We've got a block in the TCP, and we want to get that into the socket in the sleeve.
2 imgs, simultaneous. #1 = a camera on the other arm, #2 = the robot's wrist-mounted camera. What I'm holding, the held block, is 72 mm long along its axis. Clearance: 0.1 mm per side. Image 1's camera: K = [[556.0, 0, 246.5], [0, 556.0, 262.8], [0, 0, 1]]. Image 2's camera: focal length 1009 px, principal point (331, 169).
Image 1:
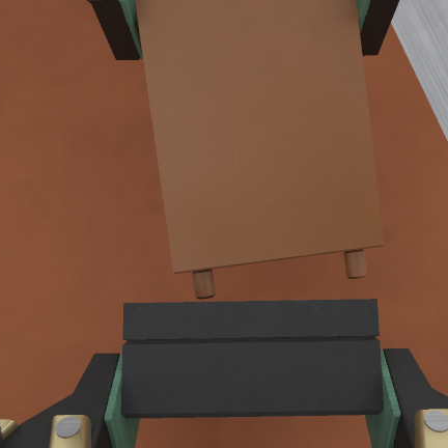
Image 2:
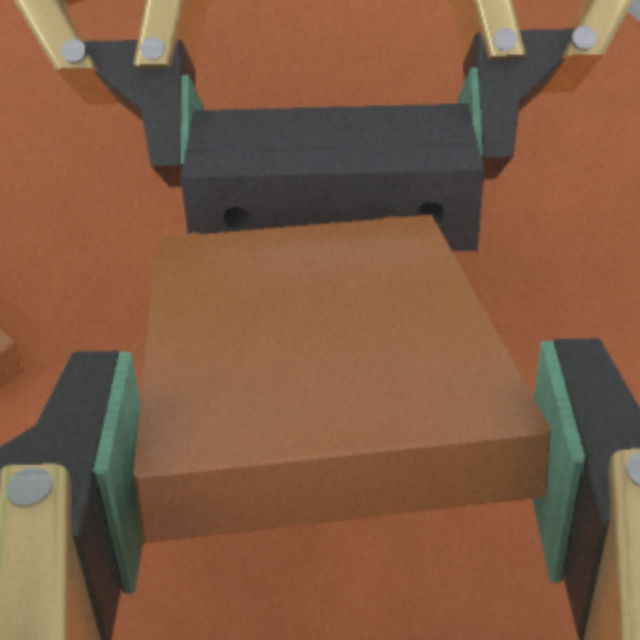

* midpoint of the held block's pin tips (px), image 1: (281, 287)
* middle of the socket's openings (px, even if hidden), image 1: (250, 305)
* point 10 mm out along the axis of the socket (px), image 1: (249, 263)
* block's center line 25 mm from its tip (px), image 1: (267, 180)
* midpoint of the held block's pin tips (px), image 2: (293, 235)
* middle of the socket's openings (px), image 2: (333, 215)
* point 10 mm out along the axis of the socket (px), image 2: (334, 250)
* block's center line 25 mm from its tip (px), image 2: (307, 299)
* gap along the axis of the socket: 4 mm
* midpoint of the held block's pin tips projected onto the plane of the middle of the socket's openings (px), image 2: (293, 220)
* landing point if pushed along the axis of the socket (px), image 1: (281, 305)

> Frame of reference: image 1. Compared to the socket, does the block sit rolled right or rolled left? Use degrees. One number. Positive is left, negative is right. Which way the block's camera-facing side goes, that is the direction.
0

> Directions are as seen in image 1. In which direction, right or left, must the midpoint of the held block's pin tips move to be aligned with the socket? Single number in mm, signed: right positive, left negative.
-7

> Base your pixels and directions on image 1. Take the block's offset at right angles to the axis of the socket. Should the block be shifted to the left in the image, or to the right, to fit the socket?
It should be shifted to the left.

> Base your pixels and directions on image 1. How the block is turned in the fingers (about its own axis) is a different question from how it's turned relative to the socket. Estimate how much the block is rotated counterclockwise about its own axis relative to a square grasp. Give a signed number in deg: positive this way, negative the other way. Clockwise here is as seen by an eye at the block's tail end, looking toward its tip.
1

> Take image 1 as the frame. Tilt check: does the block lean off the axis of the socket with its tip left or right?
right

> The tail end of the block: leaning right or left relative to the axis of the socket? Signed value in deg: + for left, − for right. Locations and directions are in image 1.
6

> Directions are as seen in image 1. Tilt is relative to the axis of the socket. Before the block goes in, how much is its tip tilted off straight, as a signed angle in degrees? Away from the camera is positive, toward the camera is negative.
+15°

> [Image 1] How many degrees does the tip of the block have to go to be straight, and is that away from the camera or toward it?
15°, toward the camera

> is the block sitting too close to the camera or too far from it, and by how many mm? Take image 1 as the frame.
too far from the camera, 1 mm

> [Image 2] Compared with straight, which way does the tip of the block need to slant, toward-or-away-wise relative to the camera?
Toward the camera

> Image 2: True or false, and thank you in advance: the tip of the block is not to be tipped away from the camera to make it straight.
True
